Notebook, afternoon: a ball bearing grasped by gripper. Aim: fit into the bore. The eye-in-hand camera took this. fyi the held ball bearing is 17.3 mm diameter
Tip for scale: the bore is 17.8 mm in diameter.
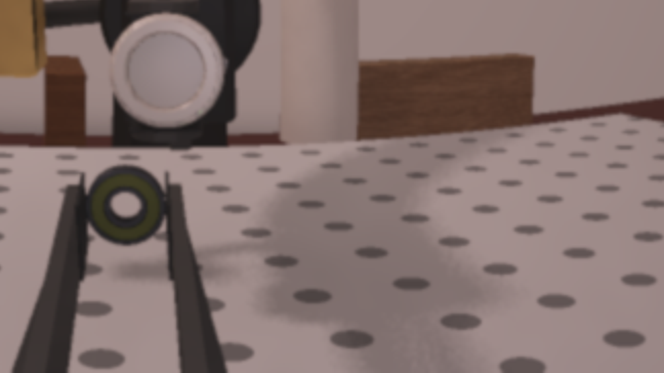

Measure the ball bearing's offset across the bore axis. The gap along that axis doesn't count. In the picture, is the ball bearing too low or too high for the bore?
It's too low in the picture.
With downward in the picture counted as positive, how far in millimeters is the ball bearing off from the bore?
+29.2 mm
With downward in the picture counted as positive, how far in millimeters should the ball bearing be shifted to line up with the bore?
-29.2 mm
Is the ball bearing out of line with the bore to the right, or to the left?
left
